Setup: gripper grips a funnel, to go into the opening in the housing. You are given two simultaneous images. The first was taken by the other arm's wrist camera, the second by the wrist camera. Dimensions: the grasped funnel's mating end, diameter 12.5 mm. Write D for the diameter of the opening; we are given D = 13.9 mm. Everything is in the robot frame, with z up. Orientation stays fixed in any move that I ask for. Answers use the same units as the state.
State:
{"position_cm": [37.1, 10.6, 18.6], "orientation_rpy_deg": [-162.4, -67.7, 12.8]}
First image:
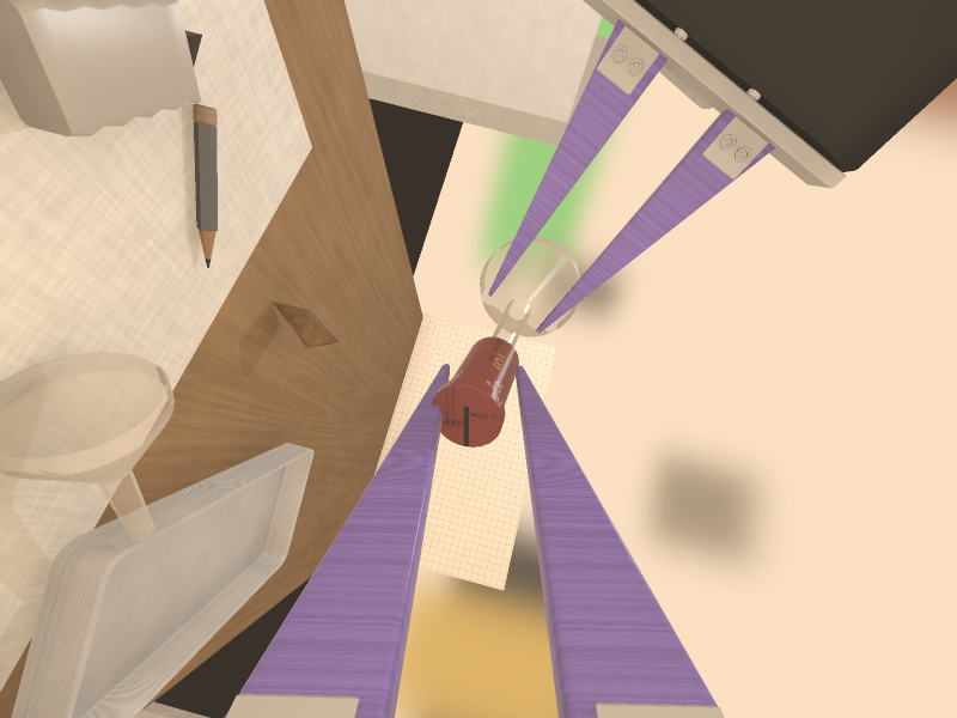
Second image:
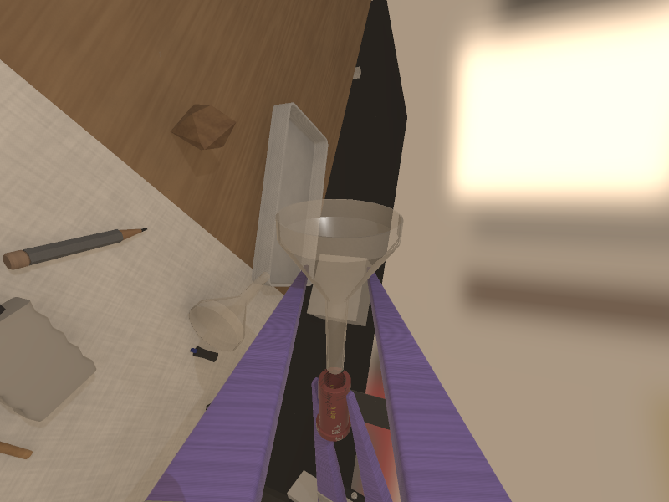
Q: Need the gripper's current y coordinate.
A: 10.6
